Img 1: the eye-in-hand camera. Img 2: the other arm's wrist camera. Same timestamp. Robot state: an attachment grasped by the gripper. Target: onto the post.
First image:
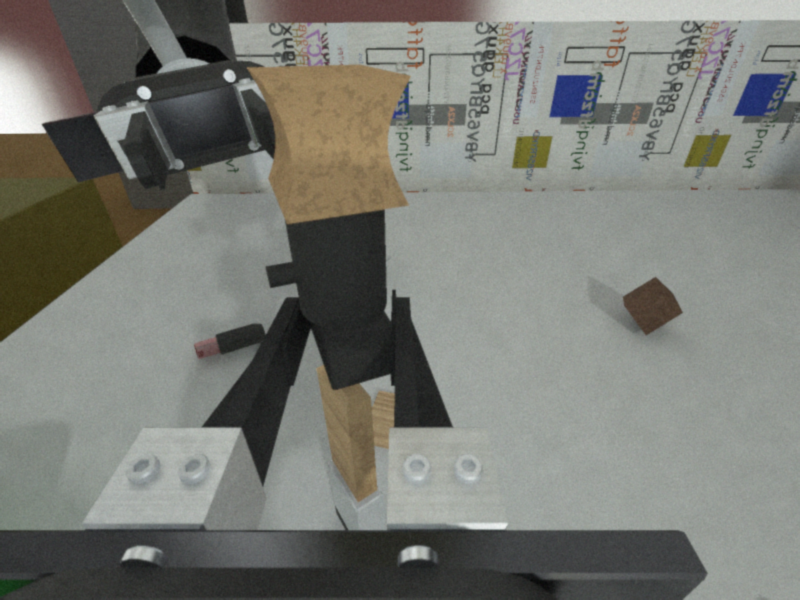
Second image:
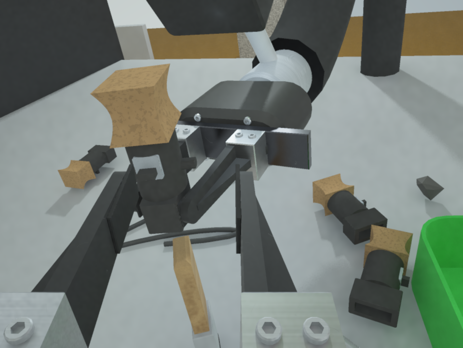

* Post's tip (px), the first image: (341, 377)
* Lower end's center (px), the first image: (348, 347)
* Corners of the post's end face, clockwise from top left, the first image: (323, 364), (336, 359), (362, 391), (348, 398)
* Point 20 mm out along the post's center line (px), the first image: (336, 330)
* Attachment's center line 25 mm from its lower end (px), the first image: (341, 273)
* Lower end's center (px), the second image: (172, 213)
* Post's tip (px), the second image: (180, 248)
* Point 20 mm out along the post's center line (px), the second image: (172, 218)
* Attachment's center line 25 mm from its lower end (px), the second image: (160, 171)
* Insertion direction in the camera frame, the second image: [0.14, 0.83, 0.53]
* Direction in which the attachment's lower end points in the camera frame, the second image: [0.14, 0.84, 0.53]
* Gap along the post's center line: 18 mm
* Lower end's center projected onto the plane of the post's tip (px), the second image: (179, 239)
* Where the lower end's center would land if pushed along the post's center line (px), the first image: (352, 390)
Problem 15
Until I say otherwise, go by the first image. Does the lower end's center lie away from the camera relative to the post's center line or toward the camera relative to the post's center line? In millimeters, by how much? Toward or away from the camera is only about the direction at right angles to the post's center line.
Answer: Toward, 6 mm
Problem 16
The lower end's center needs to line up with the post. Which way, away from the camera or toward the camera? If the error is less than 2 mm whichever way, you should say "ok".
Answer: Away
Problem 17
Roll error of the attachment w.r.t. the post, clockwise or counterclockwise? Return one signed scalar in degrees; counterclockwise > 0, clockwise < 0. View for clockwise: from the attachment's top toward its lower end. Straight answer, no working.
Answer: -12
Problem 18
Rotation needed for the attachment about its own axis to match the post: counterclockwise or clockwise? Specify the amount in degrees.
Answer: Counterclockwise, 12°
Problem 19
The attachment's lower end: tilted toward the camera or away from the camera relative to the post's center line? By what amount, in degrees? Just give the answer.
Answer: 0°
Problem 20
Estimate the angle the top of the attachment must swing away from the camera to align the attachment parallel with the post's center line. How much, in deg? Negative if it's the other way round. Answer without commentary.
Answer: 0
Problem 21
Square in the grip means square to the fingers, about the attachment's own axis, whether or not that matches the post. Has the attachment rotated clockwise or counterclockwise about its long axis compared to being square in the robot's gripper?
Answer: Counterclockwise
